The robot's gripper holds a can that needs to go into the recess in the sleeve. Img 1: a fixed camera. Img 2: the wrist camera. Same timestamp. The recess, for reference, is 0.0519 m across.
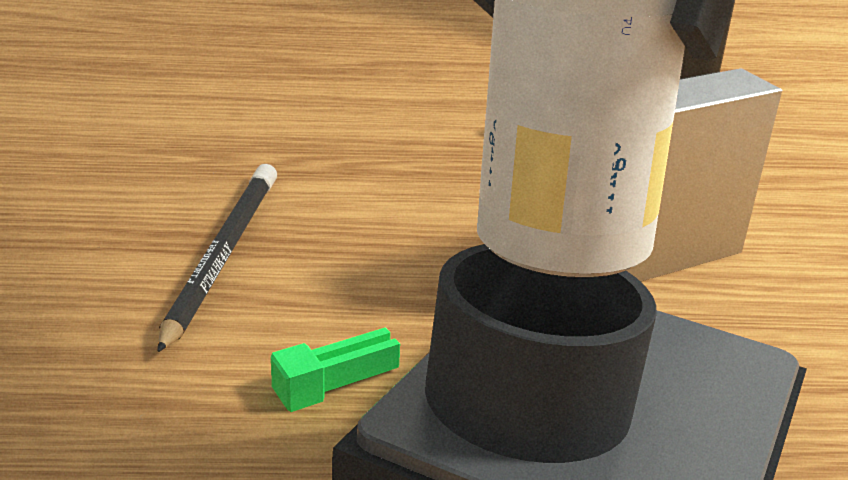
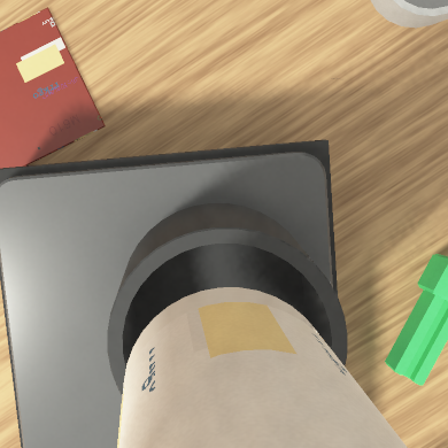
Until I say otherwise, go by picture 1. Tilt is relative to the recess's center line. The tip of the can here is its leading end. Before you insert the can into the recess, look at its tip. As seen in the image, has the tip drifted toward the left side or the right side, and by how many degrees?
The right side, 3.3 degrees
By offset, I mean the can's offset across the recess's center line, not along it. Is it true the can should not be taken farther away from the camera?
Yes
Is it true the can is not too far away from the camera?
No
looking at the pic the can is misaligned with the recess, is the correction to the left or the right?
to the left
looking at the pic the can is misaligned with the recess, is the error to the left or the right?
to the right
